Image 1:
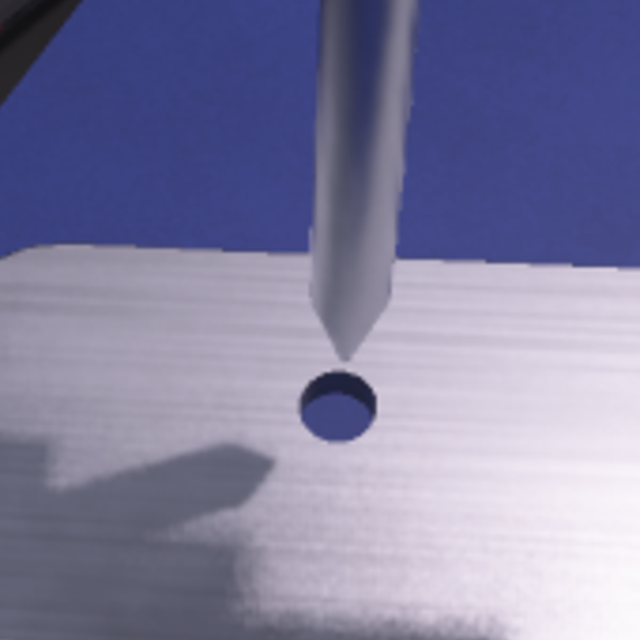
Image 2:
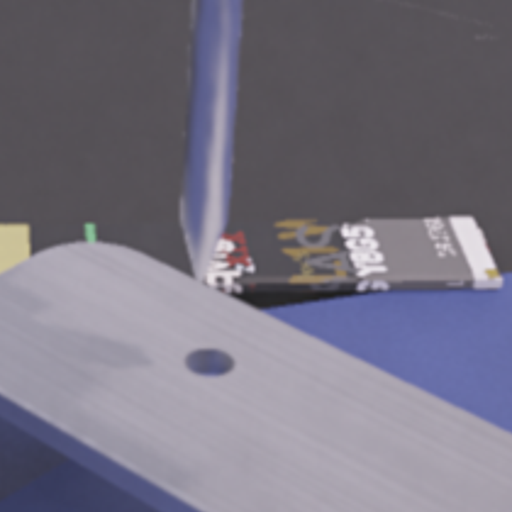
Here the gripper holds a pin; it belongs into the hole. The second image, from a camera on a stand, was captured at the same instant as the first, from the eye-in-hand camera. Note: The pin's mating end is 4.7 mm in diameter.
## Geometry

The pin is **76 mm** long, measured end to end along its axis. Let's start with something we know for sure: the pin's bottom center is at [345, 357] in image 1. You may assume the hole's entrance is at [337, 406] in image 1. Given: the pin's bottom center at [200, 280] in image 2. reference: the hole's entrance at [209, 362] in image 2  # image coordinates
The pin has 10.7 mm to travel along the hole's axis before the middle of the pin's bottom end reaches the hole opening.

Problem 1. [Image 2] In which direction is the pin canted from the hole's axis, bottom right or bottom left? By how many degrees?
Left, 1°

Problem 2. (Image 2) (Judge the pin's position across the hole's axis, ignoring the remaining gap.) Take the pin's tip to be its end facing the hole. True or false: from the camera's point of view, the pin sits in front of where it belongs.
True

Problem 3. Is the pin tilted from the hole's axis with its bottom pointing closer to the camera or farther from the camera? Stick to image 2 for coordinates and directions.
Closer

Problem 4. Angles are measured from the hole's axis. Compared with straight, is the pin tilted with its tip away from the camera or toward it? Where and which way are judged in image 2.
It's tilted with its tip toward the camera.
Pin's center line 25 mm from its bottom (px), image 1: [365, 80]
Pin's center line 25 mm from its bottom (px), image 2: [214, 45]
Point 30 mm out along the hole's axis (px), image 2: [222, 98]
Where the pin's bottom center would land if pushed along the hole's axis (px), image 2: [195, 370]
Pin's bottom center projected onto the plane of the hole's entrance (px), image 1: [336, 436]

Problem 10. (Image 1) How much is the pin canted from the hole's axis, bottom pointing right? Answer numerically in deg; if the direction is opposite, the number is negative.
1
